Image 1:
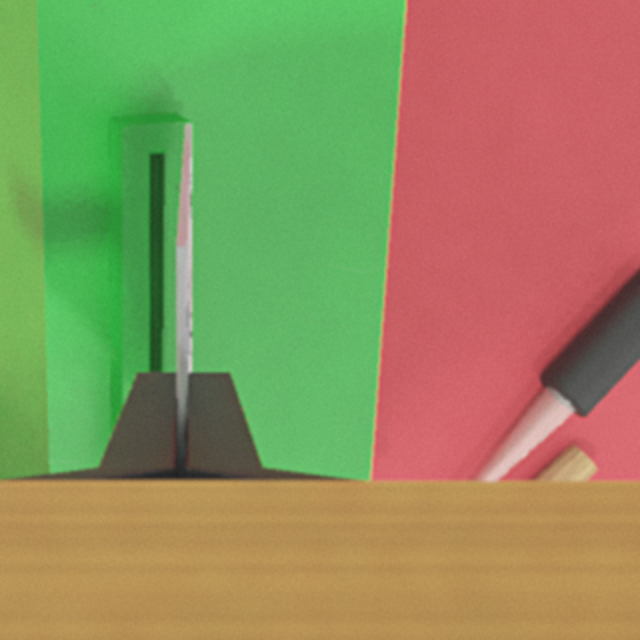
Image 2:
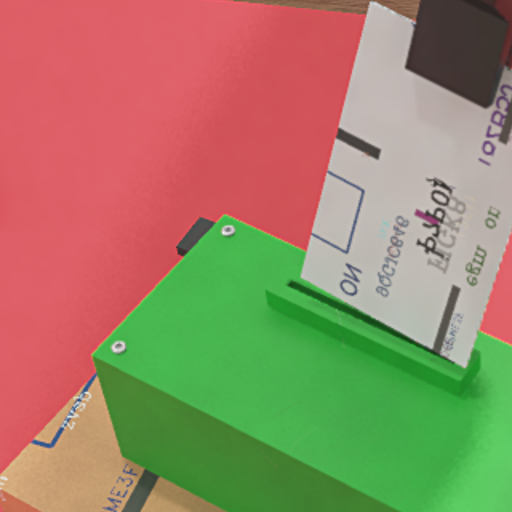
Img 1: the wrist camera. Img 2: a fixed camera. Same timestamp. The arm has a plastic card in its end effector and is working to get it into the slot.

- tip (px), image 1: (189, 299)
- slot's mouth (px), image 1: (157, 323)
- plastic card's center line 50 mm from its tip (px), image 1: (186, 405)
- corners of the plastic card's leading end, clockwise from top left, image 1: (185, 133), (191, 133), (192, 453), (186, 453)
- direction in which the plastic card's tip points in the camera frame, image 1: [0.00, -0.28, 0.96]
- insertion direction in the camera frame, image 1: [-0.36, -0.34, 0.87]
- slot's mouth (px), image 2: (371, 319)
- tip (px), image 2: (382, 321)
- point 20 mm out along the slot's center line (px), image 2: (367, 273)
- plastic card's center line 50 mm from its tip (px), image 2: (426, 168)
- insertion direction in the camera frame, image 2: [-0.02, 0.66, 0.75]
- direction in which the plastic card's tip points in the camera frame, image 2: [-0.28, 0.81, 0.52]
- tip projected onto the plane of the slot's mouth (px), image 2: (383, 335)
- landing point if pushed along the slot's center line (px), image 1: (175, 286)
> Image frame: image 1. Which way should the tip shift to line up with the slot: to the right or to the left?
left
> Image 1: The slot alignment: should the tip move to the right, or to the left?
left
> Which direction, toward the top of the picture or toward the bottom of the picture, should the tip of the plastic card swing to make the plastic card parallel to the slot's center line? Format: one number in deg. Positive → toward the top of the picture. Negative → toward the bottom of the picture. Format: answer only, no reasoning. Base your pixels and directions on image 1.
6
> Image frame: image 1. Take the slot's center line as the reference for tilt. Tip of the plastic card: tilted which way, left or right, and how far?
21° to the right
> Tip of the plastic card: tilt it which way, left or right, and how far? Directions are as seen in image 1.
21° to the left
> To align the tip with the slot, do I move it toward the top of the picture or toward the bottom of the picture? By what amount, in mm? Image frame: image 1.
down, 5.9 mm
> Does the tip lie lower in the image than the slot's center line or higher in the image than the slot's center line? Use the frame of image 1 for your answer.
higher
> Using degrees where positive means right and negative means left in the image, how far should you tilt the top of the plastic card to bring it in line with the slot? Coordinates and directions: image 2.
-17°
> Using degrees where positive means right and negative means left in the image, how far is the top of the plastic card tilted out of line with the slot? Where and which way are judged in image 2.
17°
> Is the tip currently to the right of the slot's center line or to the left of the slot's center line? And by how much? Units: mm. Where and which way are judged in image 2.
right, 3.0 mm
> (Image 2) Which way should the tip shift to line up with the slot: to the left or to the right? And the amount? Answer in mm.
left, 3.0 mm
